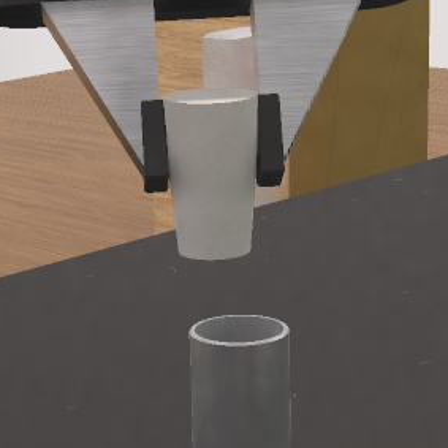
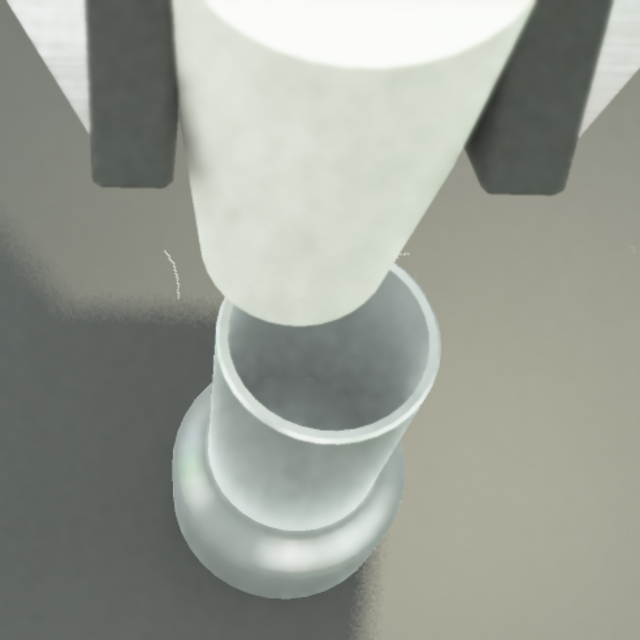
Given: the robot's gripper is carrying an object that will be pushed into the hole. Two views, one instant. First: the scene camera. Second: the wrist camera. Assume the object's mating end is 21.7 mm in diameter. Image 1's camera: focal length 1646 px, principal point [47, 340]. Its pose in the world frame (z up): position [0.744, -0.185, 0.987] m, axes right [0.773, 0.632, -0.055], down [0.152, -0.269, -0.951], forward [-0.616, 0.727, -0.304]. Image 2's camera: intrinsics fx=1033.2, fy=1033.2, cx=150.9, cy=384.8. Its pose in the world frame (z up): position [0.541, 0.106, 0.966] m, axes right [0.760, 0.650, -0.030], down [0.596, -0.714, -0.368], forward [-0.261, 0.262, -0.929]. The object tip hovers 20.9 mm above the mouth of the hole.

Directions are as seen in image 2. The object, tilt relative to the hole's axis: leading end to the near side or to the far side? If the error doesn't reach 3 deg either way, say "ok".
ok
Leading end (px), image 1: [214, 250]
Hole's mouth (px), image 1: [239, 328]
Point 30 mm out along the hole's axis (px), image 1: [236, 214]
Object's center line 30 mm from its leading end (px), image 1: [211, 133]
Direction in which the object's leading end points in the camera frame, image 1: [0.06, 0.95, 0.30]
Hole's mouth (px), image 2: [328, 336]
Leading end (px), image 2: [295, 239]
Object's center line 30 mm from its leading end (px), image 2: [339, 18]
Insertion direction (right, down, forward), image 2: [0.03, 0.37, 0.93]
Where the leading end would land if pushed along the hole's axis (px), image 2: [277, 331]
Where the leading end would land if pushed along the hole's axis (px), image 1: [216, 329]
